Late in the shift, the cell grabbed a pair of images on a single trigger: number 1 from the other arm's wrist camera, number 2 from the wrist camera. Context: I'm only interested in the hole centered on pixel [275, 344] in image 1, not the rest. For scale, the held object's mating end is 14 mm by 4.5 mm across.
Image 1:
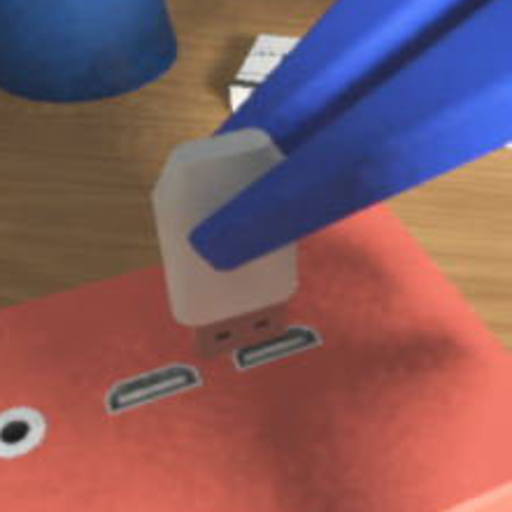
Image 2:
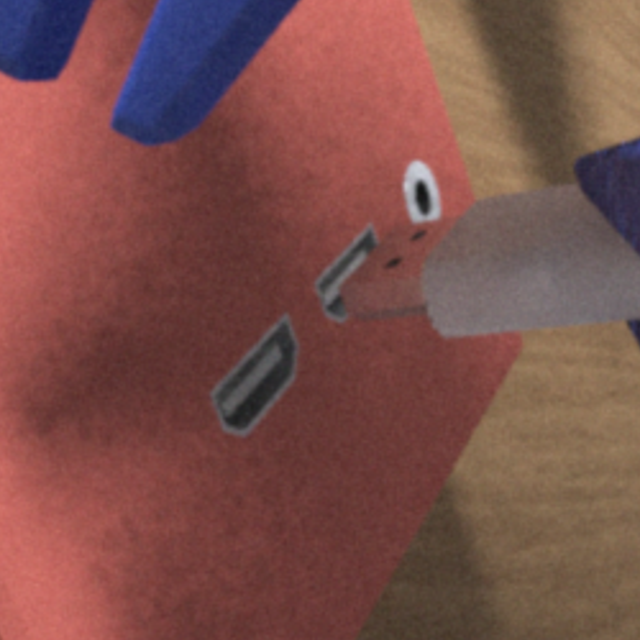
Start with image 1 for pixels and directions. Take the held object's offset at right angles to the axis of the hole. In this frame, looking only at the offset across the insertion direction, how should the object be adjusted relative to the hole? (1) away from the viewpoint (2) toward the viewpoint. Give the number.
1
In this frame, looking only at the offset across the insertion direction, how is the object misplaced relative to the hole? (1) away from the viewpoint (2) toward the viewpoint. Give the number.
2
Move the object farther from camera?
Yes
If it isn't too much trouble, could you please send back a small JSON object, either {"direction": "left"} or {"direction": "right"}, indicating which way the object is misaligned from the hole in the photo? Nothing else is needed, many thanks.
{"direction": "left"}
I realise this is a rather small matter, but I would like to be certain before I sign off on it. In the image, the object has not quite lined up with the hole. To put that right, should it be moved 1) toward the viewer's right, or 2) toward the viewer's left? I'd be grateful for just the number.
1
